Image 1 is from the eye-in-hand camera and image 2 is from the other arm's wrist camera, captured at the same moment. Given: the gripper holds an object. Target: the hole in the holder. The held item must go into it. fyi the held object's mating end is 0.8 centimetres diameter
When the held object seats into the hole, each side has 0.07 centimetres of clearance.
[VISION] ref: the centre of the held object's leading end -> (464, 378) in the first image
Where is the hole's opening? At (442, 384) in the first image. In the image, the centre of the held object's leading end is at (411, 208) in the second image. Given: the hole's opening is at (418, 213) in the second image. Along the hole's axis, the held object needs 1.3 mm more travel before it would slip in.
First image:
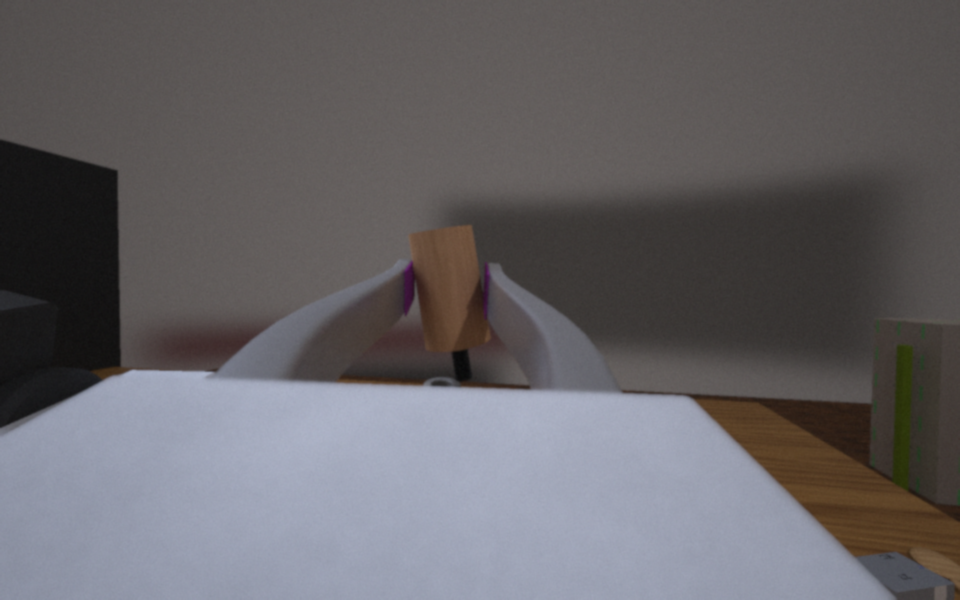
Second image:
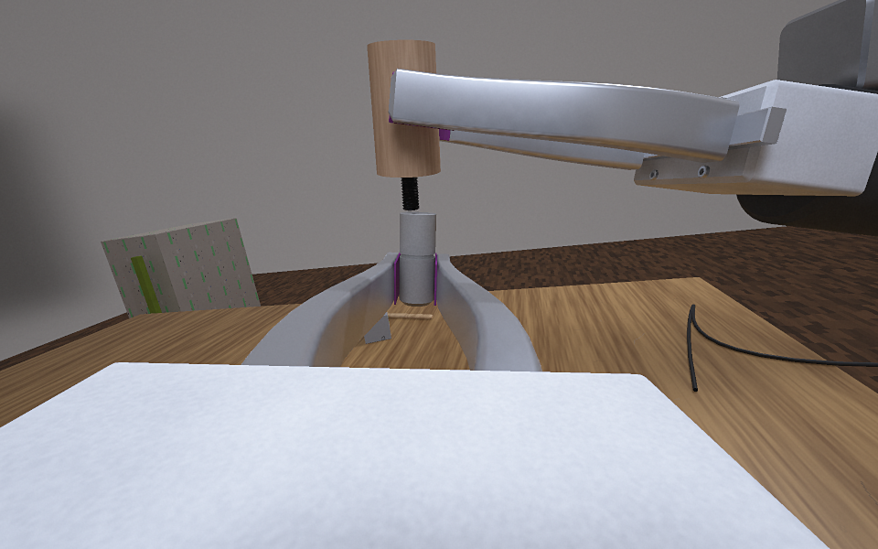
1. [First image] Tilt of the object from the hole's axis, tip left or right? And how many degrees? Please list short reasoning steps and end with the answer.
Tip at (464, 378)
50 mm back along its center line: (446, 266)
If it were straight, that would be at (469, 266)
The difference has a component of 23.3 px left
At about 2.37 px/mm, that's 23.3 / 2.37 = 9.8 mm
Its rear end leans asin(9.8 / 50) = 11° that way, so its tip points right
=> 11° right

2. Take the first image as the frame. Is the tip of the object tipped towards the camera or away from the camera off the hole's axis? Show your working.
If it were straight, the object would be seen about 68° from end-on
It's seen about 72° from end-on
Its rear end leans 72 - 68 = 4° away from the camera, so its tip points towards the camera
=> Towards

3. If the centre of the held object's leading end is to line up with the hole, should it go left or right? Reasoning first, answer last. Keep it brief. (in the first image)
Tip at (464, 378), hole at (442, 384)
Gap along the axis ≈ 1.3 mm
Pushed straight in, it lands at (463, 381)
Its miss has a component of 21.5 px right
Scale that way ≈ 2.29 px/mm
Offset = 21.5 / 2.29 = 9.4 mm
=> Left

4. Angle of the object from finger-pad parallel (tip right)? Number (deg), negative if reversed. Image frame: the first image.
11

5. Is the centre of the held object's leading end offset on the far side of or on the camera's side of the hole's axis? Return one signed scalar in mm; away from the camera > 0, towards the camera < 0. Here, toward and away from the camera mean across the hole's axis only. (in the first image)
3.3

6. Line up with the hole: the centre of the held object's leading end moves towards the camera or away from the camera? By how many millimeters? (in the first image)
3.3 mm towards
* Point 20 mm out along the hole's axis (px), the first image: (443, 339)
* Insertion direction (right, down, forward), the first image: [-0.05, 0.98, 0.19]
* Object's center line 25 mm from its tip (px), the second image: (407, 152)
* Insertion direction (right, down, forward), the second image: [-0.03, 0.98, 0.22]
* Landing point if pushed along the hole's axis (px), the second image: (411, 211)
